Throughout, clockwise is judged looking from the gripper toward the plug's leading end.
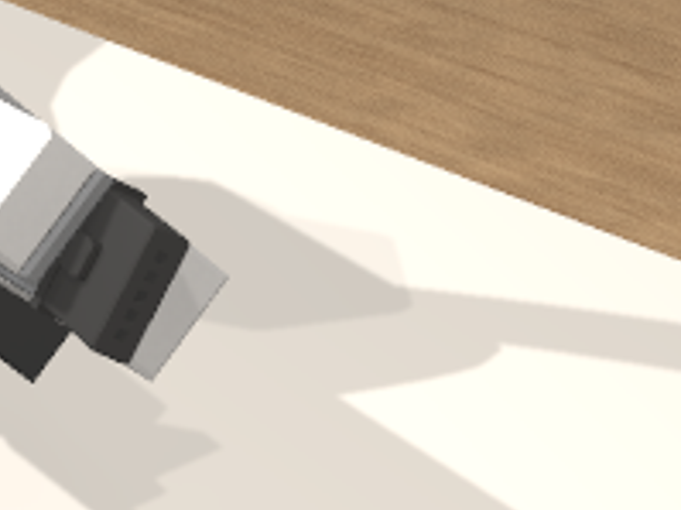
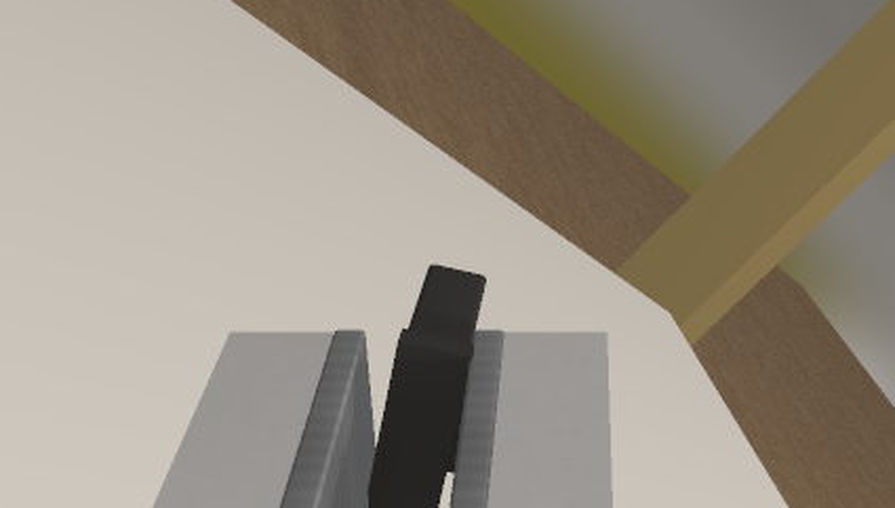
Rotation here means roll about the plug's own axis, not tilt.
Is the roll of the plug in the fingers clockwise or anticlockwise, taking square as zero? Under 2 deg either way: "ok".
Clockwise
